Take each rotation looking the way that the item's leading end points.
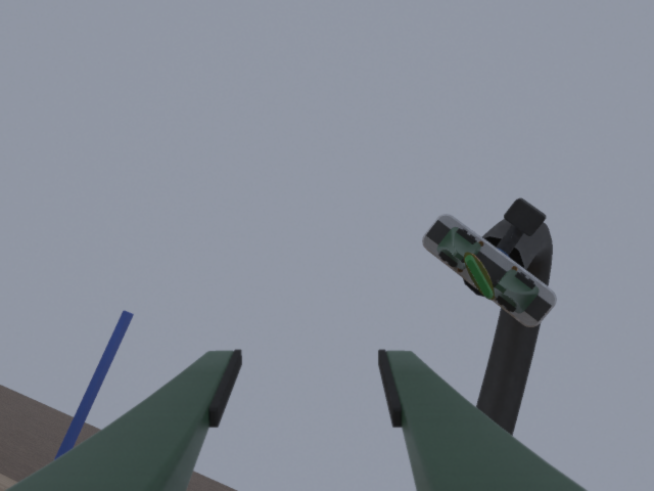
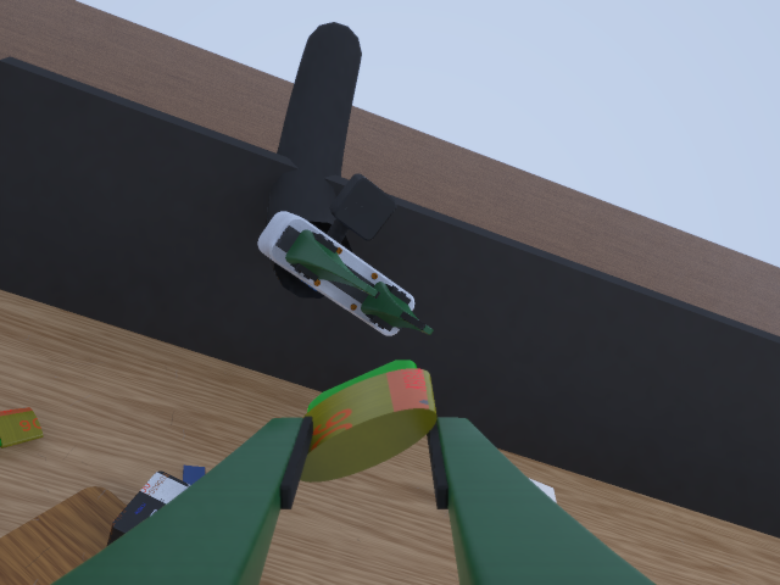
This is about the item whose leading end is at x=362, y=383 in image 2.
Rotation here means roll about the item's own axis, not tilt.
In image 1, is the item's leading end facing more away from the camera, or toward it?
Toward

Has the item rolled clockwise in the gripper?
No

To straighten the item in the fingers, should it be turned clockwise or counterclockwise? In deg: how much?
24 degrees clockwise
